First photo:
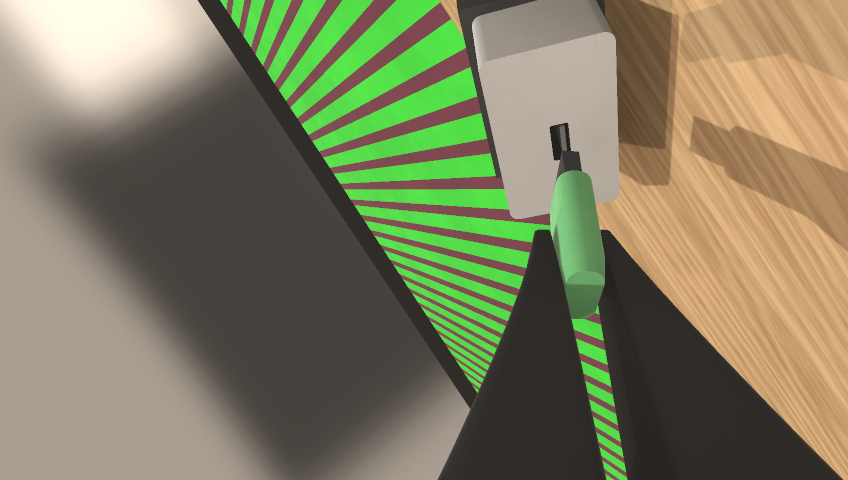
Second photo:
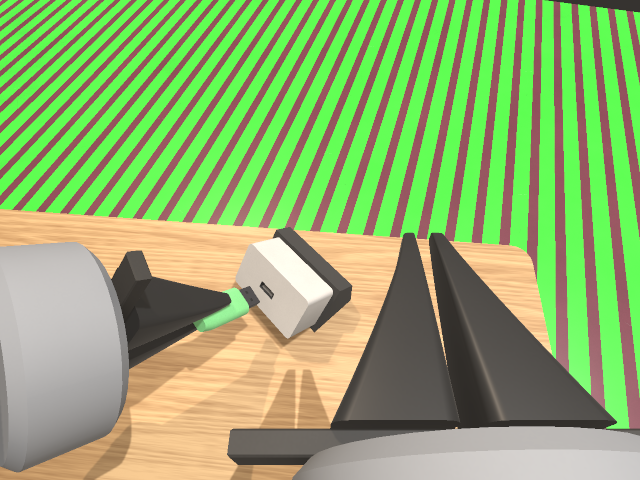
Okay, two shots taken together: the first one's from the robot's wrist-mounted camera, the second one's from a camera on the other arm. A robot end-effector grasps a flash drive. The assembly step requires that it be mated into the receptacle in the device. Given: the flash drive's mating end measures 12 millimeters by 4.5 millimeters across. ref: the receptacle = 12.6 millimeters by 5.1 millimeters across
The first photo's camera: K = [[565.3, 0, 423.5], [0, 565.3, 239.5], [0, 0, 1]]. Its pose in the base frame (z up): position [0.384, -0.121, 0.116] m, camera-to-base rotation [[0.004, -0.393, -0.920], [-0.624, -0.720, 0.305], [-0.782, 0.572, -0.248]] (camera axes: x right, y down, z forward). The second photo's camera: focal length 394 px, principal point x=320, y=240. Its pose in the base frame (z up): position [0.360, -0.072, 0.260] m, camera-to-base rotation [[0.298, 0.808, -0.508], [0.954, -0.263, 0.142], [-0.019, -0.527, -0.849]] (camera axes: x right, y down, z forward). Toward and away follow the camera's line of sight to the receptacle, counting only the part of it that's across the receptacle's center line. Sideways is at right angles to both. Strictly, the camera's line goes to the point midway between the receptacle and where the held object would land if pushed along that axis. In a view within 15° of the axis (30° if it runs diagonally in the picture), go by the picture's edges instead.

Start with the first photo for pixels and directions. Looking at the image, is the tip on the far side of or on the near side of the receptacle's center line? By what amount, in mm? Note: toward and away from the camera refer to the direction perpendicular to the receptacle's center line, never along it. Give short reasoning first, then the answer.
The first photo: tip at x=566, y=169, receptacle at x=560, y=142
The second photo: tip at x=253, y=295, receptacle at x=266, y=290
Let g be the gap along the axis, d the offset away from the first photo's camera, and s the offset to the right in the first photo
s ≈ -0.5 mm
In the first photo it looks 7.3 mm out along the axis: 0.63 g + 0.78 d = 7.3
In the second photo it looks 0.1 mm across the axis (down is positive): -0.77 d + 0.64 s = 0.1
Solving: g = 12.3 mm, d = -0.5 mm
Answer: Near side, 0.5 mm
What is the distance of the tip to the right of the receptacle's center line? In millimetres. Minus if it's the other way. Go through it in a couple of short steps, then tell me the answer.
Tip at x=566, y=169, receptacle at x=560, y=142
Gap along the axis ≈ 12.3 mm
Pushed straight in, it lands at x=558, y=141
Its miss has a component of 2.0 px left
Scale that way ≈ 3.67 px/mm
Offset = 2.0 / 3.67 = 0.5 mm
Answer: -0.5
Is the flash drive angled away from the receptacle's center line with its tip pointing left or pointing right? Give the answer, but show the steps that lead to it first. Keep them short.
Tip at x=566, y=169
30 mm back along its center line: x=575, y=246
If it were straight, that would be at x=590, y=252
The difference has a component of 12.5 px left
At about 4.49 px/mm, that's 12.5 / 4.49 = 2.8 mm
Its rear end leans asin(2.8 / 30) = 5° that way, so its tip points right
Answer: Right
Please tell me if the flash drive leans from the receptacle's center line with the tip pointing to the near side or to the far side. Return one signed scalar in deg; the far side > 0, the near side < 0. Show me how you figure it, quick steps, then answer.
If it were straight, the flash drive would be seen about 42° from end-on
It's seen about 36° from end-on
Its rear end leans 42 - 36 = 6° to the near side, so its tip points to the far side
Answer: 6
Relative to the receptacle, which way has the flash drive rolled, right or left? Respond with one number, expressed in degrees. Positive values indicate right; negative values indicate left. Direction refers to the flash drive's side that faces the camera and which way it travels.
15
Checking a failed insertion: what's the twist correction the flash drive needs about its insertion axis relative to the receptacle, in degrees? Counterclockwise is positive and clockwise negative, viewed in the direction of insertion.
15°
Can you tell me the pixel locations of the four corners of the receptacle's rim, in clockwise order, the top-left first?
x=549, y=126, x=568, y=122, x=571, y=157, x=553, y=161
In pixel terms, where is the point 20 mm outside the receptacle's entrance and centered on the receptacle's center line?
x=574, y=189
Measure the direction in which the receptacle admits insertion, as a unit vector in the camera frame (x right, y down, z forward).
[-0.01, -0.73, 0.69]
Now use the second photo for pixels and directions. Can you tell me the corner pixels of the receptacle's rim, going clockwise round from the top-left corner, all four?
x=262, y=280, x=274, y=294, x=271, y=299, x=259, y=286
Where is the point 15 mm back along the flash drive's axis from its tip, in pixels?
x=236, y=302
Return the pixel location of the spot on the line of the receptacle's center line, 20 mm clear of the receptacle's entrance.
x=242, y=299
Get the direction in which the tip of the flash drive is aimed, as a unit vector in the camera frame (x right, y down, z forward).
[0.51, -0.14, 0.85]
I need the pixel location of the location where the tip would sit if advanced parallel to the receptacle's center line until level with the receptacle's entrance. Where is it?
x=267, y=290
